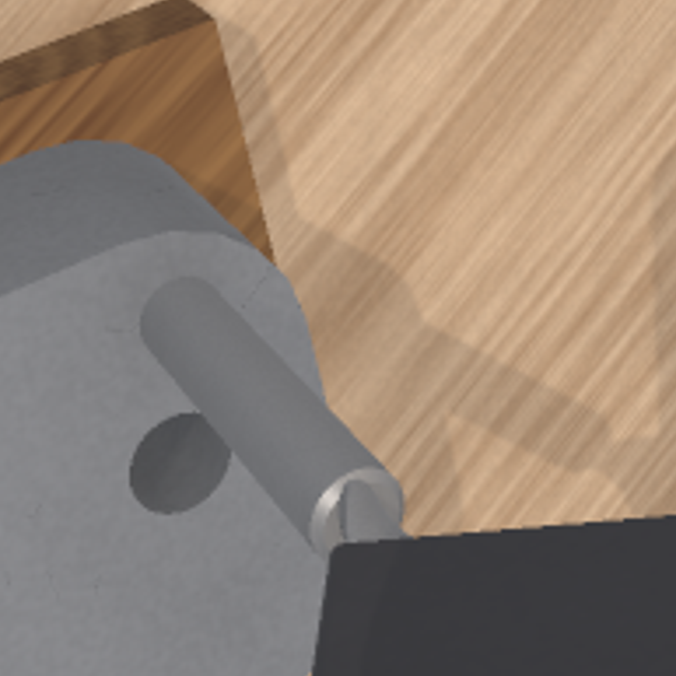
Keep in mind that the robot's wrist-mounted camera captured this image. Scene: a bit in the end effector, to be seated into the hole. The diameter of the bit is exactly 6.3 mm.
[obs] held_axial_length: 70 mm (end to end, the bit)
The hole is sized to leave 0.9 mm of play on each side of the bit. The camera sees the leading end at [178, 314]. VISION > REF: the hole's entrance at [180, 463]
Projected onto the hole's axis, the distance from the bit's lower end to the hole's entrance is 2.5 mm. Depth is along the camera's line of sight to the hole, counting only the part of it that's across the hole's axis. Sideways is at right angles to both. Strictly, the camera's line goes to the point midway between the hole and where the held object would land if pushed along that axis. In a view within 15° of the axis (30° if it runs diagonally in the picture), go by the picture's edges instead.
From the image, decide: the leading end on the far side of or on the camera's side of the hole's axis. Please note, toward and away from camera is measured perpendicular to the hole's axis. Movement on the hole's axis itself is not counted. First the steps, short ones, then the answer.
Leading end at [178, 314], hole at [180, 463]
Gap along the axis ≈ 2.5 mm
Pushed straight in, it lands at [165, 300]
Its miss has a component of 131.0 px towards the camera
Scale that way ≈ 11.27 px/mm
Offset = 131.0 / 11.27 = 11.6 mm
Final answer: camera's side

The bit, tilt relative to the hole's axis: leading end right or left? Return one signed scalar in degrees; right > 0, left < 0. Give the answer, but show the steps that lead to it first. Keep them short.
Leading end at [178, 314]
30 mm back along its center line: [352, 510]
If it were straight, that would be at [357, 512]
The difference has a component of 3.3 px left
At about 17.36 px/mm, that's 3.3 / 17.36 = 0.2 mm
Its rear end leans asin(0.2 / 30) = 0° that way
Final answer: 0

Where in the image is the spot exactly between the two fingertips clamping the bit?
[534, 662]

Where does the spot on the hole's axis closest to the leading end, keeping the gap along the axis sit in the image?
[193, 479]
